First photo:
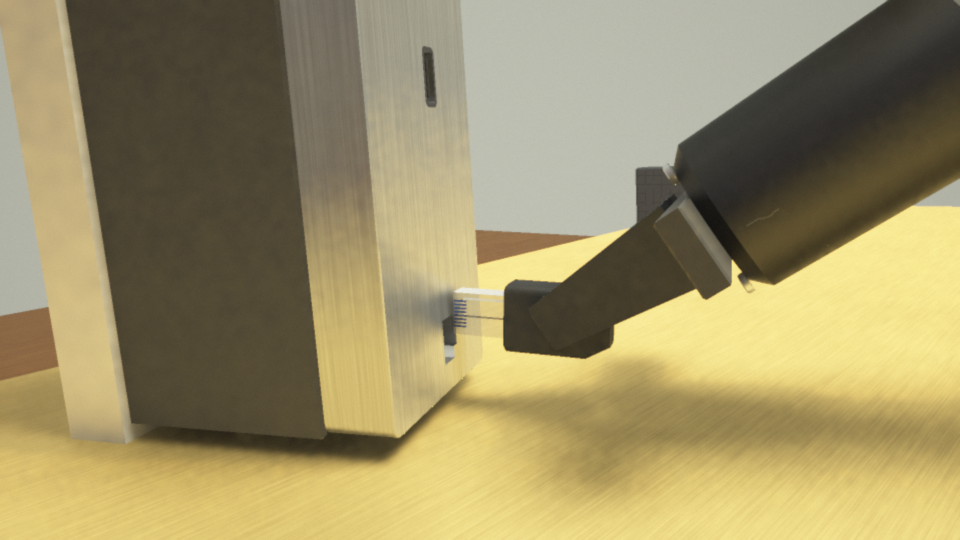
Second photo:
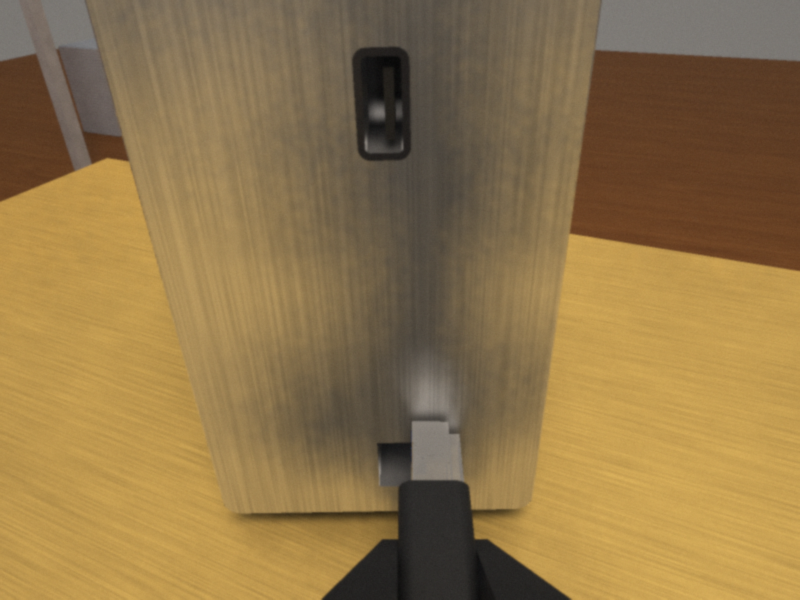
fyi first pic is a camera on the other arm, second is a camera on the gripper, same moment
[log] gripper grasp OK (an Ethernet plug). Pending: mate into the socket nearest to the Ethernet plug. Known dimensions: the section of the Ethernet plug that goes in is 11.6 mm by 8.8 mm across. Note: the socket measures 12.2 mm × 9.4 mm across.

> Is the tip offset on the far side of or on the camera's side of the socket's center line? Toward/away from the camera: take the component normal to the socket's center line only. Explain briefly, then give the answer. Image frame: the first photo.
The first photo: tip at (456, 310), socket at (448, 339)
The second photo: tip at (429, 442), socket at (396, 465)
Let g be the gap along the axis, d the offset away from the first photo's camera, and s the offset downward in the first photo
s ≈ -8.0 mm
In the first photo it looks 2.0 mm out along the axis: 0.93 g + 0.36 d + 0.01 s = 2.0
In the second photo it looks 6.0 mm across the axis (right is positive): 0.97 d - 0.23 s = 6.0
Solving: g = 0.6 mm, d = 4.3 mm
So: Far side
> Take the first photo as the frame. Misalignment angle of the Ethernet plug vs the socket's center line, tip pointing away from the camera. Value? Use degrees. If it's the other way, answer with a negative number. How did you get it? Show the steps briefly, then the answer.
If it were straight, the Ethernet plug would be seen about 69° from end-on
It's seen about 70° from end-on
Its rear end leans 70 - 69 = 1° away from the camera, so its tip points towards the camera
So: -1
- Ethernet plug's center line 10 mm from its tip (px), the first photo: (491, 313)
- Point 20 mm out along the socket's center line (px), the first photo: (520, 341)
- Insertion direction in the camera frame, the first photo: [-0.95, 0.00, 0.33]
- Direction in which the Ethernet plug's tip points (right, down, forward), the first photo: [-0.95, -0.06, 0.32]
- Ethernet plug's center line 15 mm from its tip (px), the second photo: (432, 511)
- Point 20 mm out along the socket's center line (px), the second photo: (396, 557)
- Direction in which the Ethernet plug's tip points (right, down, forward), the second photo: [0.00, -0.59, 0.81]
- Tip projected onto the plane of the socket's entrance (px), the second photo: (429, 440)
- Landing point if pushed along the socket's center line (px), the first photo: (455, 310)
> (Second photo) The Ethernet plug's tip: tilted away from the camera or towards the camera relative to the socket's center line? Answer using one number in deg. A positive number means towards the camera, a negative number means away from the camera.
4
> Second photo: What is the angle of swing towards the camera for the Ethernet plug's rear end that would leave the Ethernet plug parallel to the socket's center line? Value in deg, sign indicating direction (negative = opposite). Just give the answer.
4
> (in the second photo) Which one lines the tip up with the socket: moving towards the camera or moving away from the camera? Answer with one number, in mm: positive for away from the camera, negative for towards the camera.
6.6
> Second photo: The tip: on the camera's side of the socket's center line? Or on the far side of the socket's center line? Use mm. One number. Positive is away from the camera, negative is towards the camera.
-6.6
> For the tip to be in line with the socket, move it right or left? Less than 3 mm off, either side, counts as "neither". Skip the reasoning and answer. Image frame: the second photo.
Left
